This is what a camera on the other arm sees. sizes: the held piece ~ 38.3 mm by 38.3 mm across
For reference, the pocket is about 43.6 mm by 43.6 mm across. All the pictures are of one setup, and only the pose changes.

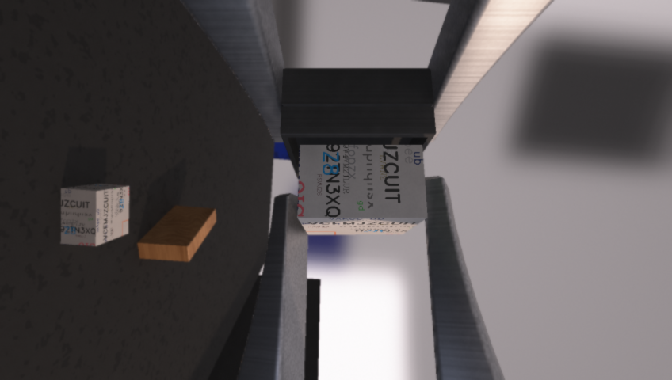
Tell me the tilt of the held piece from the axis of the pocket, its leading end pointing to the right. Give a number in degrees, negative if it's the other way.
0

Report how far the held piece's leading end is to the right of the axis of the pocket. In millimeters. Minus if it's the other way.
1.1
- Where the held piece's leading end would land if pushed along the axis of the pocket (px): [357, 159]
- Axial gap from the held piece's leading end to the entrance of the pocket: 2.0 mm

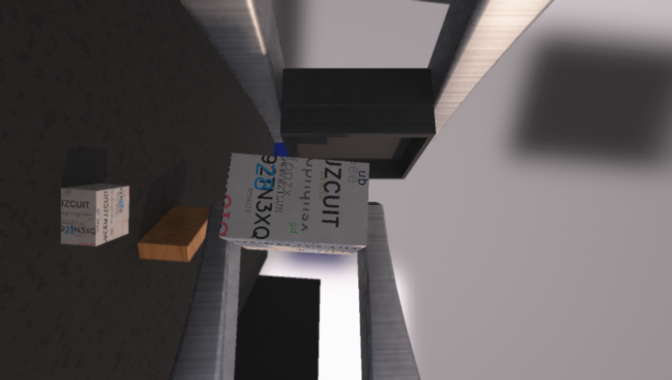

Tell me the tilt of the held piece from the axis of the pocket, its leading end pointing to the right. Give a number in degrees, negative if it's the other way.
3

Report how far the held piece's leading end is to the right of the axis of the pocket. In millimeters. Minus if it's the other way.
-18.0
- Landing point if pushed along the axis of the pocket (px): [303, 150]
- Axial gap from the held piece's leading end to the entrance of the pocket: 9.8 mm

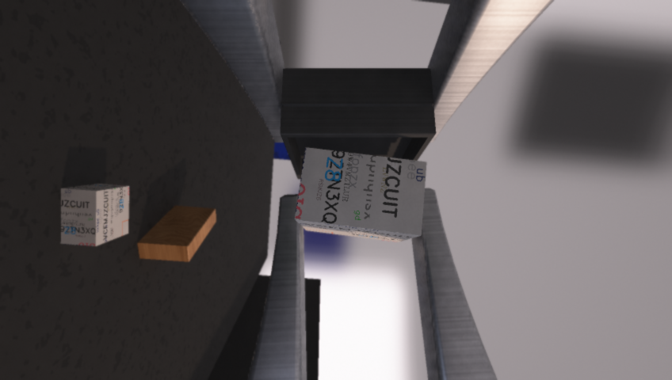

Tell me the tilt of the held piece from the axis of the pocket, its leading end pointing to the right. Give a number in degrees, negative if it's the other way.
7

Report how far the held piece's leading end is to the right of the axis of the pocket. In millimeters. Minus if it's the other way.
2.7
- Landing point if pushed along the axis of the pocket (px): [361, 161]
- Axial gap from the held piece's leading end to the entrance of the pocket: 3.6 mm

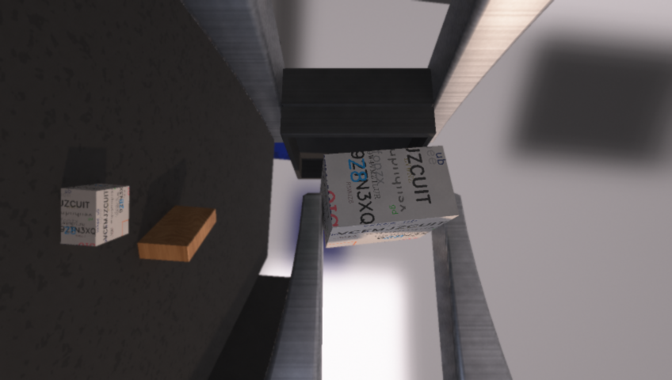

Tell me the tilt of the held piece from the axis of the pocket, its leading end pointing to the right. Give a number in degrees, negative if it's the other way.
-7

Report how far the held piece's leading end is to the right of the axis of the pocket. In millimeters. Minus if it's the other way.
7.0
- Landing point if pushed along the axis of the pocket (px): [372, 160]
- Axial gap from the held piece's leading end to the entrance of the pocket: 4.4 mm

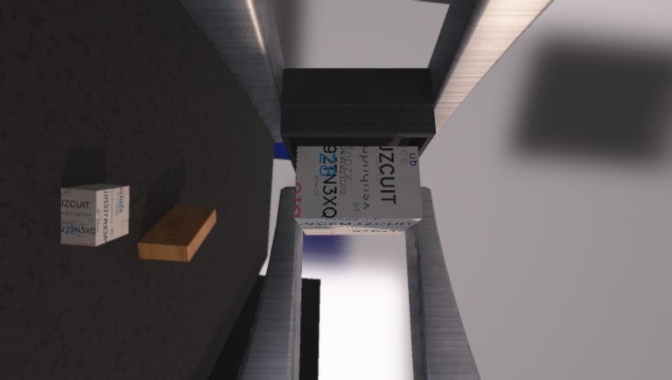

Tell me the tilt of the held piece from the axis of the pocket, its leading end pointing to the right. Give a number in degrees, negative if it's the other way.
0

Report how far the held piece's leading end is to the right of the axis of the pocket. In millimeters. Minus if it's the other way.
0.0
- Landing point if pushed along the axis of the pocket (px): [354, 161]
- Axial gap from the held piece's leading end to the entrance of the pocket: 1.9 mm

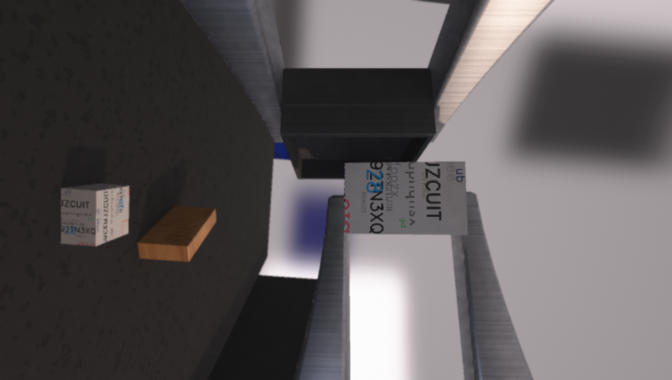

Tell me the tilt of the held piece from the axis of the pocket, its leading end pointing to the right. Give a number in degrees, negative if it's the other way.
2

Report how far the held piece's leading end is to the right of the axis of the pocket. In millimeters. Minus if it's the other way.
16.7
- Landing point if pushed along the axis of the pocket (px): [398, 163]
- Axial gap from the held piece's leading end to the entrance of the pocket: 3.3 mm

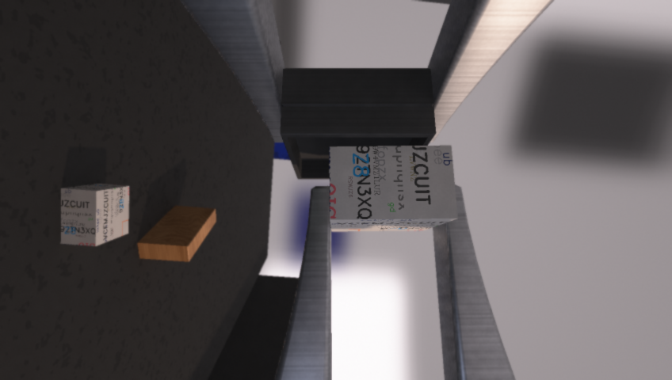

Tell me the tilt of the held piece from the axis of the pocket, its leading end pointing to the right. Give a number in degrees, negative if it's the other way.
0

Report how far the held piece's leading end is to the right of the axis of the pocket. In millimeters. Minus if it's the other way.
10.3
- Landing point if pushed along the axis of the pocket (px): [381, 160]
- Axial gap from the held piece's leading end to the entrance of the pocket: 1.2 mm

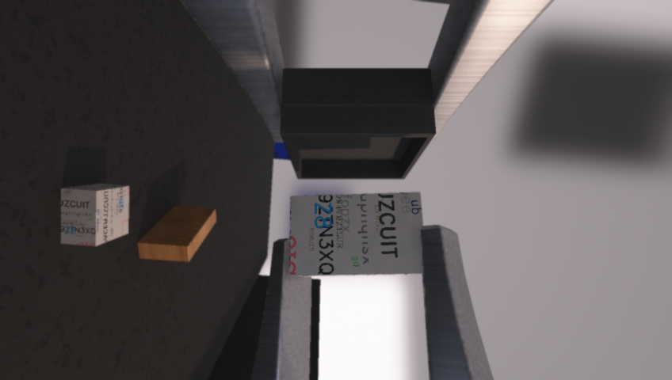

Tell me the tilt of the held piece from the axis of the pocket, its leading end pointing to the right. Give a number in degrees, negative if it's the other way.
-1

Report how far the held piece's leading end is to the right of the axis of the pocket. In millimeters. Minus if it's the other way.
0.1
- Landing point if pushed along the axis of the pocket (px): [354, 158]
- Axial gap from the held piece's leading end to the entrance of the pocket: 18.2 mm
